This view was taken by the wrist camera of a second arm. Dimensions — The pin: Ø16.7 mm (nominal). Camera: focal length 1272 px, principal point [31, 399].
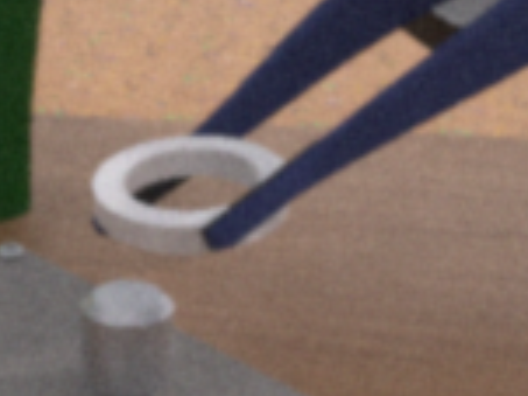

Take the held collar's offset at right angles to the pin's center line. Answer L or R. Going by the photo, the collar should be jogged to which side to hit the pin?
L
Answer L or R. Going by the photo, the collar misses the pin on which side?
R
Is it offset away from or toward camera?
Away
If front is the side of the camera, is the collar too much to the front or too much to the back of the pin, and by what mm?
Too much to the back, 8.4 mm.
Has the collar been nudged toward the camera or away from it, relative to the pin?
Away from it
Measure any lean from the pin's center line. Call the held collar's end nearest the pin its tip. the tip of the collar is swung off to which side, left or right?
right
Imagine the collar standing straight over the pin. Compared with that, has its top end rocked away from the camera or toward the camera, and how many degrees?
Toward the camera, 6 degrees.
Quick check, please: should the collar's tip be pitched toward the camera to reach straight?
Yes
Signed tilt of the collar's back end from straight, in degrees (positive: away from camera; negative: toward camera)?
-6°
